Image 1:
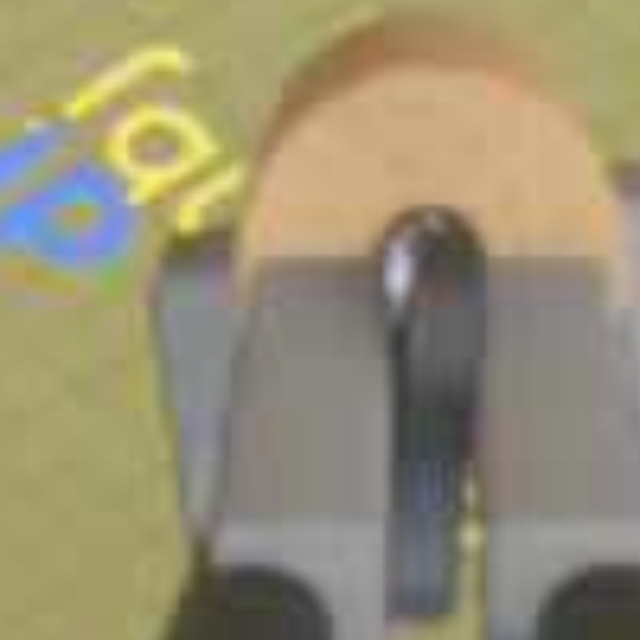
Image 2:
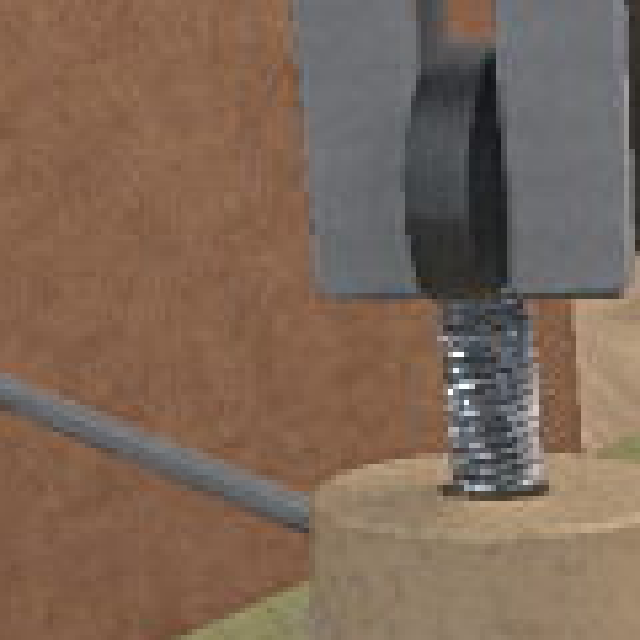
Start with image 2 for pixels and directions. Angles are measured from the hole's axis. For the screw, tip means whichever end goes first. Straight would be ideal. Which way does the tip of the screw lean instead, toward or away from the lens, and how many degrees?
Away from the lens, 11.0°

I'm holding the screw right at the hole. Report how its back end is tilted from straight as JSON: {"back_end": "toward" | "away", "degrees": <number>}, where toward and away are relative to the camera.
{"back_end": "toward", "degrees": 11.0}

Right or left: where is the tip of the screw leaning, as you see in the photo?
right

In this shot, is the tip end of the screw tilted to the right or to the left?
It's tilted to the right.

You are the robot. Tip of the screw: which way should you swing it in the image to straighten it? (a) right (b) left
b
